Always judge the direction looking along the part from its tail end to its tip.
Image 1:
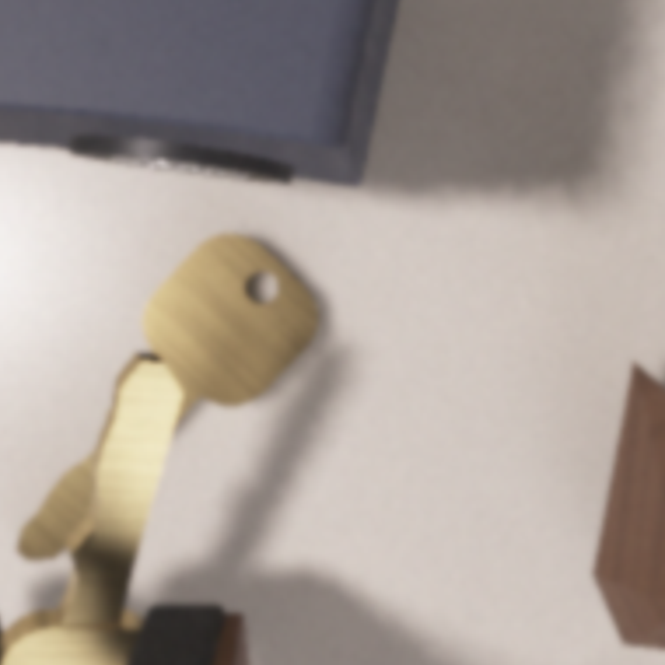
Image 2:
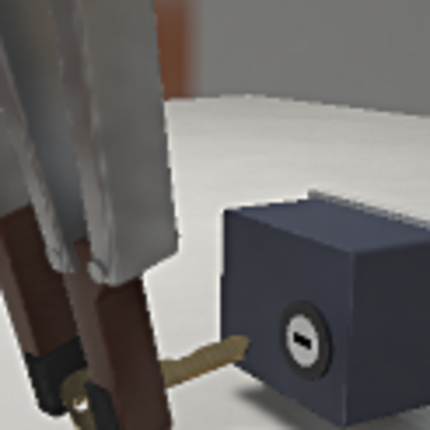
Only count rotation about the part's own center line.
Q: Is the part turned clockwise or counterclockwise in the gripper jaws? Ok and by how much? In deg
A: Clockwise, 26.7°

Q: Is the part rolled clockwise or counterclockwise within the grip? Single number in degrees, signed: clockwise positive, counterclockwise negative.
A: 26.7
